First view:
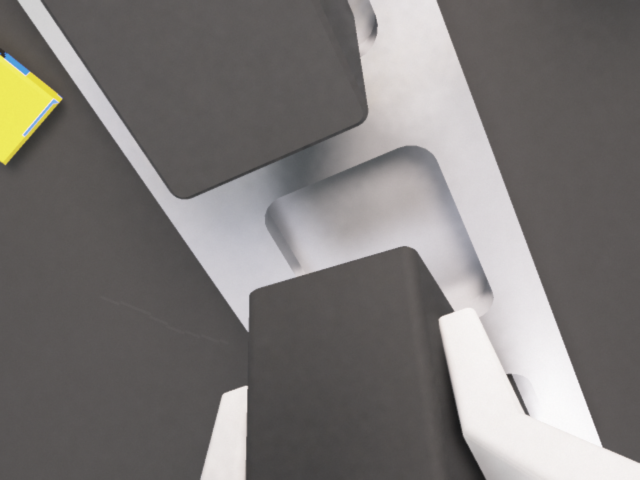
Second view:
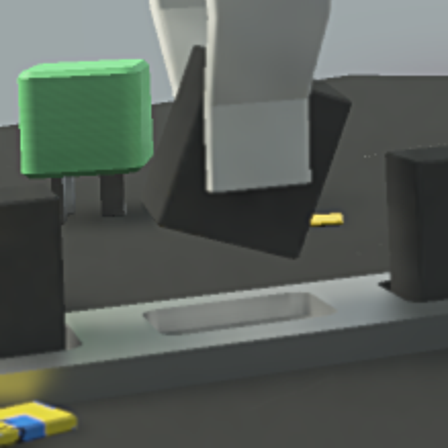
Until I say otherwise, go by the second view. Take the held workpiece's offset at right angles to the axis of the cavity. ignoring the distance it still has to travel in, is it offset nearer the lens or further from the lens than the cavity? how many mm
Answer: nearer the lens, 3.2 mm
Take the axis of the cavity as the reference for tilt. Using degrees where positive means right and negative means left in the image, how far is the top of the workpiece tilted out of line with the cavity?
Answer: 21°
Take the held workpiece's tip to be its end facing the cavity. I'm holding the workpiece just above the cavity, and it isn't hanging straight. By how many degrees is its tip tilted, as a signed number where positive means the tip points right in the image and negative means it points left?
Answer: -21°
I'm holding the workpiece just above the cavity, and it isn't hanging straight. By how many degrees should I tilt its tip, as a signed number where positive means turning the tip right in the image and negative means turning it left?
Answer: 21°
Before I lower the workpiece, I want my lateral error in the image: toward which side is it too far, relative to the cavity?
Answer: The left.
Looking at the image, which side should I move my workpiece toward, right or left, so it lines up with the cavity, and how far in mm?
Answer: Right, 4.1 mm
